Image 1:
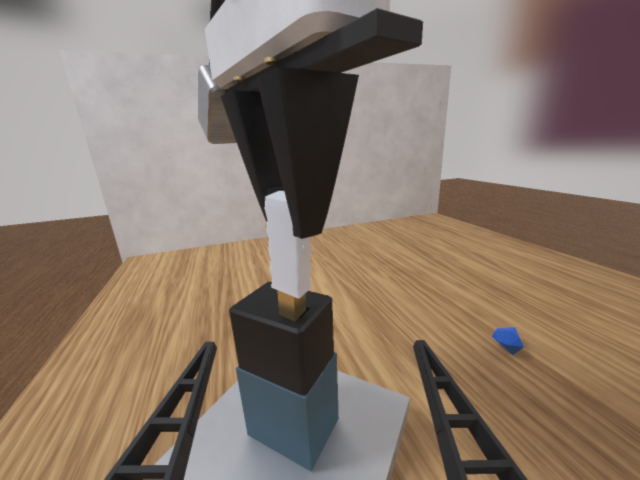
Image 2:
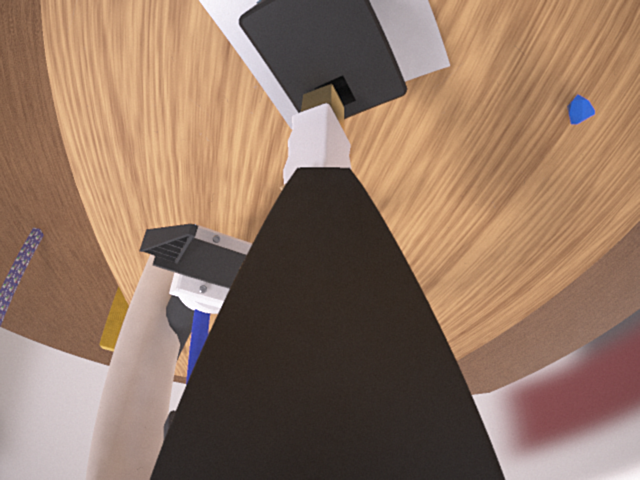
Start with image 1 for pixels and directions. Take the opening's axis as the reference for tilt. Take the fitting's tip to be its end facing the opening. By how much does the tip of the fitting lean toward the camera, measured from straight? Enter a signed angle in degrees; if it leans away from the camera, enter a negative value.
-8°
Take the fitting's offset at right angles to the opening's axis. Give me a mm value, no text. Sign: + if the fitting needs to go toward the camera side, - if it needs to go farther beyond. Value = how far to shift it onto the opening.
-3.7
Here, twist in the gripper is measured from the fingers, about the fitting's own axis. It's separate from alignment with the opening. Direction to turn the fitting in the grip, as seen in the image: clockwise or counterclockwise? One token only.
clockwise
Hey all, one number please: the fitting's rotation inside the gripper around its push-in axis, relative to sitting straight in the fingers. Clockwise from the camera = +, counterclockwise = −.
-25°
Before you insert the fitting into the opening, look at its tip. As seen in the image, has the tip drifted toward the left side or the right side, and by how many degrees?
The left side, 2 degrees
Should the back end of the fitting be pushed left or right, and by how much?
Left, 2°
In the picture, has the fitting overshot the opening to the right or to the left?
It has overshot to the left.
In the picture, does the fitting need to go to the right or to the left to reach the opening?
It needs to go to the right.
